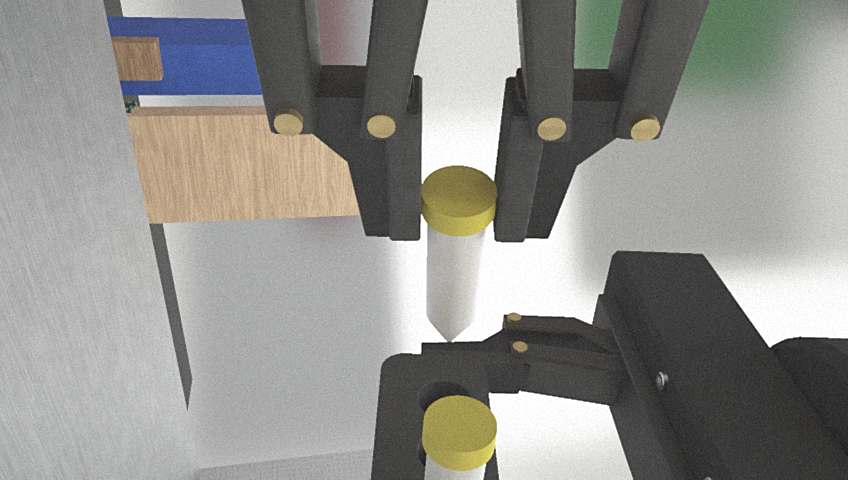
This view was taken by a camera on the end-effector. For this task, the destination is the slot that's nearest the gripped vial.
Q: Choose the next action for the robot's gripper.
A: Tilt the gripped vial's tail end 17.4° further from the camera, pivoting on its tip. Then slide it straight in.

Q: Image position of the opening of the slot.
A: [445, 398]

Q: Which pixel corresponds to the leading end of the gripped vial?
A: [449, 336]

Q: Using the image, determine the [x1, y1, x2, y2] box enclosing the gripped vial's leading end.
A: [443, 331, 455, 341]

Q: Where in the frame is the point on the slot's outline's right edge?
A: [471, 402]

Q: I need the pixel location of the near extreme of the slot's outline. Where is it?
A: [443, 419]

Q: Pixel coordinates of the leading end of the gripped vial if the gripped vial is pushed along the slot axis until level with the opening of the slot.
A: [442, 396]

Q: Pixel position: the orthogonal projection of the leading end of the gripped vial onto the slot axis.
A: [451, 338]
